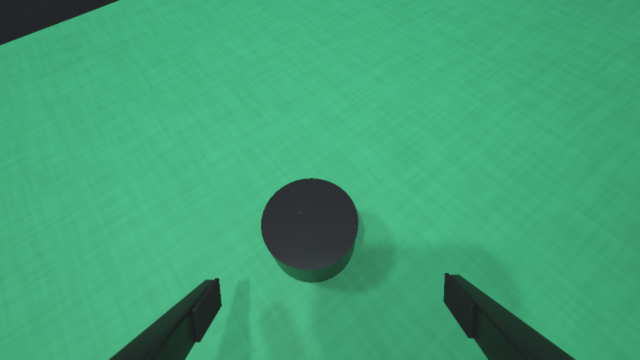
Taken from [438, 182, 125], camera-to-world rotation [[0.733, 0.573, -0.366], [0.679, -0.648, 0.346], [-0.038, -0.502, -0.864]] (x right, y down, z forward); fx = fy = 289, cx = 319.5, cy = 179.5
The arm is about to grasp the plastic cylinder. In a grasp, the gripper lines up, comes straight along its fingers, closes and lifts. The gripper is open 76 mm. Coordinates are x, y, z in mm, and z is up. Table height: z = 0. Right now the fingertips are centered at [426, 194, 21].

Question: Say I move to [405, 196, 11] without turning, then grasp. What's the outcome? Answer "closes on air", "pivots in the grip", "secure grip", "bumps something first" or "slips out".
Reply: secure grip
